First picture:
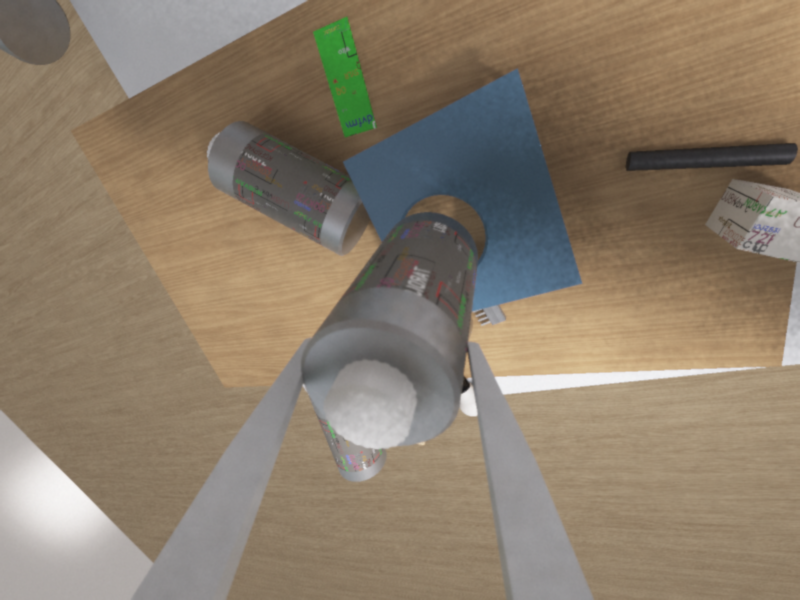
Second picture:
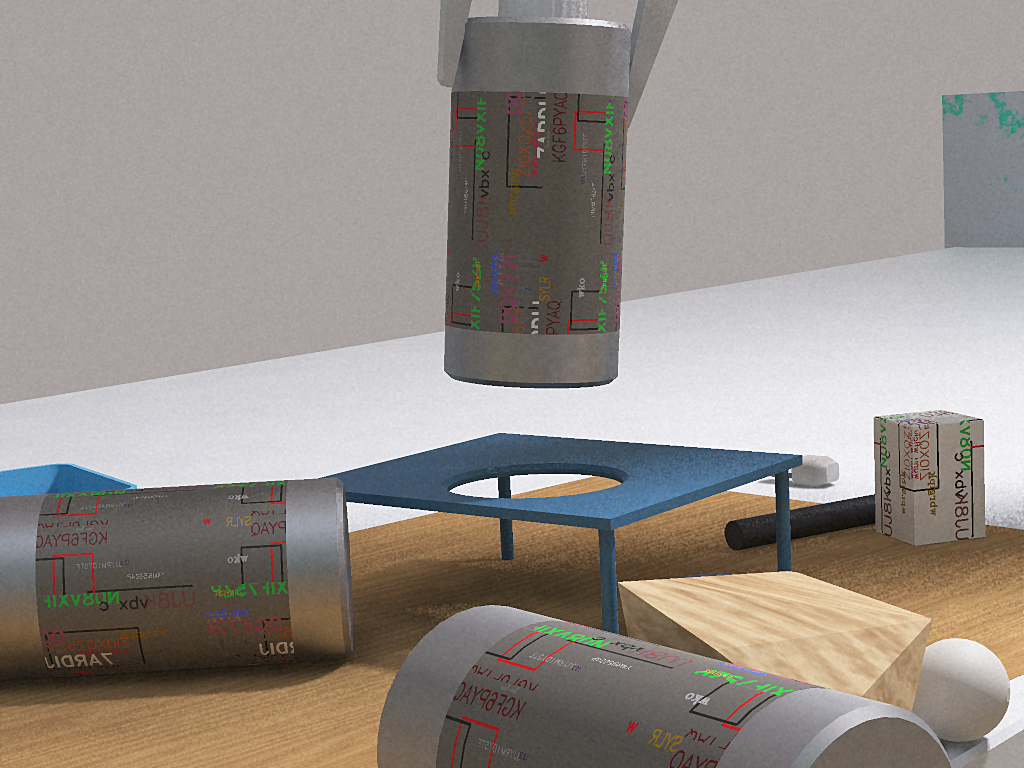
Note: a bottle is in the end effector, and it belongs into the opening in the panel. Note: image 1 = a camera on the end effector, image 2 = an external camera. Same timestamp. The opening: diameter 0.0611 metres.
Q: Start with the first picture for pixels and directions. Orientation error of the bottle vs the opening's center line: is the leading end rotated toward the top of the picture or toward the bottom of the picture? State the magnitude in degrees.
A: up, 1 degree

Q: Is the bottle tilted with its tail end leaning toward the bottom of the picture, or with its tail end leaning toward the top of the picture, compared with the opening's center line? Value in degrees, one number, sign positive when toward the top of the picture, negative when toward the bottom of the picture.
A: -1

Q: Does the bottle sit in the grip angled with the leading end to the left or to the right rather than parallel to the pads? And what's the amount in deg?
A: right, 11 degrees

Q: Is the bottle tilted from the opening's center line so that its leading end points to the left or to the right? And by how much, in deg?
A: left, 4 degrees

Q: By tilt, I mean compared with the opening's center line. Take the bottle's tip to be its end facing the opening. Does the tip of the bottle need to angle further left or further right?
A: Further right
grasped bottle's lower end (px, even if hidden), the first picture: (429, 257)
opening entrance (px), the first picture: (441, 239)
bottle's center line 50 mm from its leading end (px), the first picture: (414, 296)
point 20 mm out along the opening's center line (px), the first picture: (435, 248)
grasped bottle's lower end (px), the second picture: (530, 378)
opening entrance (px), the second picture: (535, 479)
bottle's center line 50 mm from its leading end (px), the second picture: (535, 232)
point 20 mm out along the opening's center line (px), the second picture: (532, 422)
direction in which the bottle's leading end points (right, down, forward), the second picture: [-0.03, 0.99, 0.12]
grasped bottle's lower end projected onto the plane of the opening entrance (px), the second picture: (535, 479)
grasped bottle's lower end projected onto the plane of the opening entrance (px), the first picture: (441, 239)

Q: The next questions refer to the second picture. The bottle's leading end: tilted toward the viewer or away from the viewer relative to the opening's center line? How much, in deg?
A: toward, 1 degree

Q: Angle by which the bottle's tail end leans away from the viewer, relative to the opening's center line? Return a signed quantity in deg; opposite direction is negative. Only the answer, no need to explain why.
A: 1

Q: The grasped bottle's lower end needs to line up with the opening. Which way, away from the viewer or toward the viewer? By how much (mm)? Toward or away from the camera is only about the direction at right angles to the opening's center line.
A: 0.0 mm

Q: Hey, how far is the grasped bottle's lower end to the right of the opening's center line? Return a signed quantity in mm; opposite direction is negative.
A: 0.1
